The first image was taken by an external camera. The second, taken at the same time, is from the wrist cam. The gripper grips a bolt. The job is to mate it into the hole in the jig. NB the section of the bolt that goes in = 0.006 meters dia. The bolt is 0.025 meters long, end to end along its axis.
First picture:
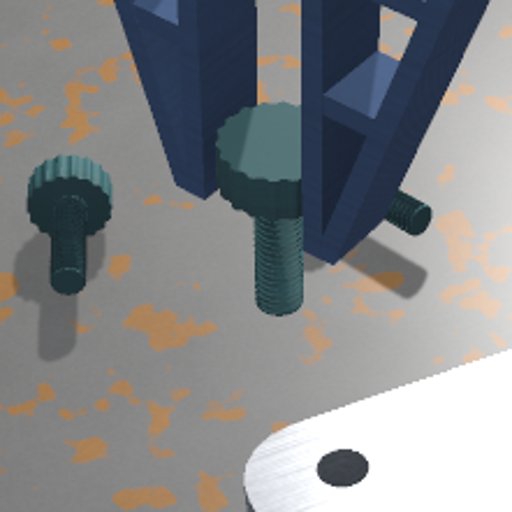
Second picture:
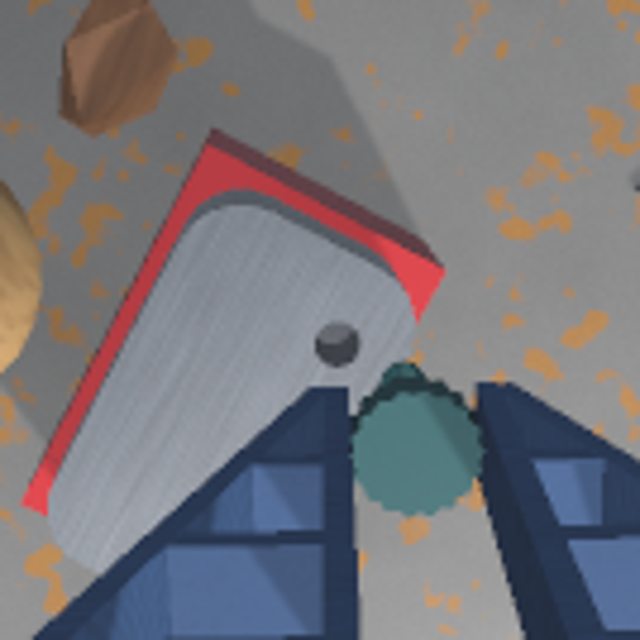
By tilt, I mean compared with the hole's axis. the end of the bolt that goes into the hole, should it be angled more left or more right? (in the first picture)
right
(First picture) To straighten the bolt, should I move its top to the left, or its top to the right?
Top to the left
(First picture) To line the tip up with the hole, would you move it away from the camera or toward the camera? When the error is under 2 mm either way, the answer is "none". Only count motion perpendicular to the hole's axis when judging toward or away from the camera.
Toward
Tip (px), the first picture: (279, 300)
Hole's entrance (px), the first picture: (343, 468)
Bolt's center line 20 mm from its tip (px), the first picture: (278, 173)
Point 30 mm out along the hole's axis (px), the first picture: (331, 293)
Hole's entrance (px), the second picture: (337, 344)
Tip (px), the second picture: (403, 382)
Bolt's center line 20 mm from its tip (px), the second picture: (413, 439)
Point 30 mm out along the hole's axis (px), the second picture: (354, 408)
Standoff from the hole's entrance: 27.2 mm
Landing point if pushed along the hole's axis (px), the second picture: (381, 328)
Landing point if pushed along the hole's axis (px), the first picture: (293, 458)
